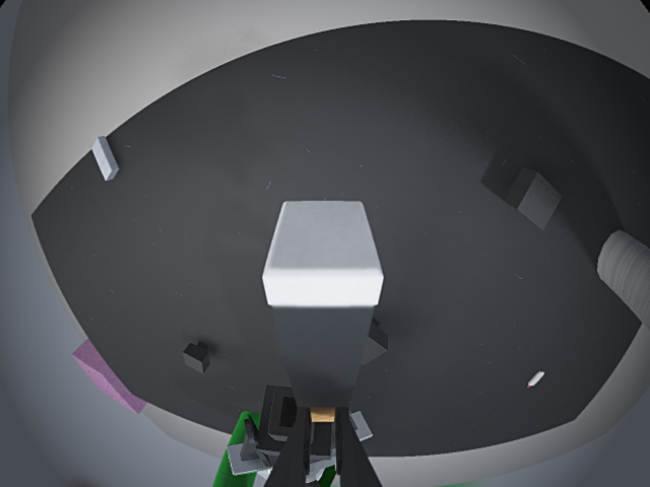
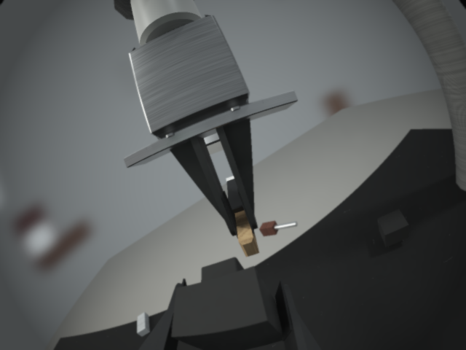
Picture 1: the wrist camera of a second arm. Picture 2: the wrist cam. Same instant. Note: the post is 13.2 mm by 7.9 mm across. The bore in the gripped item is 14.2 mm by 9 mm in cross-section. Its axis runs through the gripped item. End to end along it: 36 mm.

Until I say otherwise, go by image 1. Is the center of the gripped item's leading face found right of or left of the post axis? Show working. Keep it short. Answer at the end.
Leading end at [291, 412], post at [322, 406]
Gap along the axis ≈ 11.9 mm
Pushed straight on, it lands at [288, 403]
Its miss has a component of 33.4 px left
Scale that way ≈ 2.6 px/mm
Offset = 33.4 / 2.6 = 12.8 mm
Final answer: left

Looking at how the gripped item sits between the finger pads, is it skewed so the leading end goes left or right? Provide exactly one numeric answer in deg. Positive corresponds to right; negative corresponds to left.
-7

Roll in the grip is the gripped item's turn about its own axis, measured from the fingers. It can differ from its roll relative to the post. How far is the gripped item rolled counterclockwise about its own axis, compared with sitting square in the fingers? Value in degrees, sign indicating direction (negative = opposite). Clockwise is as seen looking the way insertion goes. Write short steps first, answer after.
Across its leading end, its midline runs from [271, 410] to [312, 413]
Square in the fingers, that would run from [271, 417] to [311, 405]
So it's rolled about 23° counterclockwise
Final answer: 23

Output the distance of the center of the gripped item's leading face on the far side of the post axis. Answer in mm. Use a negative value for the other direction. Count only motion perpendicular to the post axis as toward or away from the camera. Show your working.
Image 1: leading end at [291, 412], post at [322, 406]
Image 2: leading end at [227, 274], post at [249, 249]
Let g be the gap along the axis, d the offset away from image 1's camera, and s the offset to the right in image 1
s ≈ -12.9 mm
In image 1 it looks 2.7 mm out along the axis: 0.3 g - 0.93 d - 0.2 s = 2.7
In image 2 it looks 10.9 mm out along the axis: 0.73 g + 0.68 d + 0.03 s = 10.9
Solving: g = 12.0 mm, d = 3.7 mm
Final answer: 3.7
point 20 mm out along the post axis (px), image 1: [322, 419]
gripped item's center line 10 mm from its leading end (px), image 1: [294, 417]
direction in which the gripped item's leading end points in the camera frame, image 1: [-0.04, -0.79, -0.61]
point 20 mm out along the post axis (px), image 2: [255, 280]
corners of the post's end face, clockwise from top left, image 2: [242, 244], [251, 242], [256, 254], [248, 256]
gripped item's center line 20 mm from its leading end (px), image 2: [231, 309]
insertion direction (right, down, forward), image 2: [-0.06, -0.42, 0.90]
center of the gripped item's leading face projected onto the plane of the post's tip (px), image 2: [226, 257]
